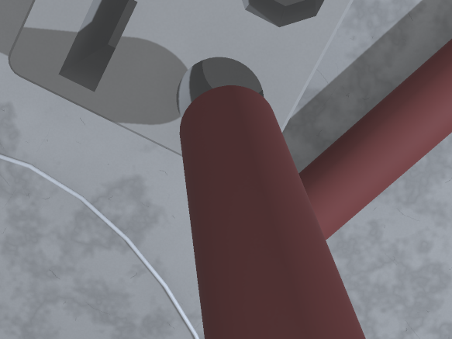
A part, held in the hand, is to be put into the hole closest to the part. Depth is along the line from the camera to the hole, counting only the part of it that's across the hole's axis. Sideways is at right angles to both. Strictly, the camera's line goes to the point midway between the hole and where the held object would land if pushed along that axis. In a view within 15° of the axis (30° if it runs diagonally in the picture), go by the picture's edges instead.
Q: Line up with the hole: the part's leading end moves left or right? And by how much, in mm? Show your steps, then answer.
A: Tip at (227, 126), hole at (220, 99)
Gap along the axis ≈ 28.1 mm
Pushed straight in, it lands at (237, 103)
Its miss has a component of 16.6 px right
Scale that way ≈ 2.83 px/mm
Offset = 16.6 / 2.83 = 5.9 mm
Answer: Left, 5.9 mm
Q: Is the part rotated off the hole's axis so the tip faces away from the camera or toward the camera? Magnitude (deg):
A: Toward, 5°
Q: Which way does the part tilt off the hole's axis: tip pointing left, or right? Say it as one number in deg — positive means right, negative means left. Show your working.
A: Tip at (227, 126)
50 mm back along its center line: (251, 219)
If it were straight, that would be at (203, 186)
The difference has a component of 58.4 px right
At about 4.05 px/mm, that's 58.4 / 4.05 = 14.4 mm
Its tail end leans asin(14.4 / 50) = 17° that way, so its tip points left
Answer: -17
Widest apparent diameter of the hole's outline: 88 px
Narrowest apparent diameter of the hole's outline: 84 px
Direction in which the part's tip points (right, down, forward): [-0.23, -0.37, 0.90]
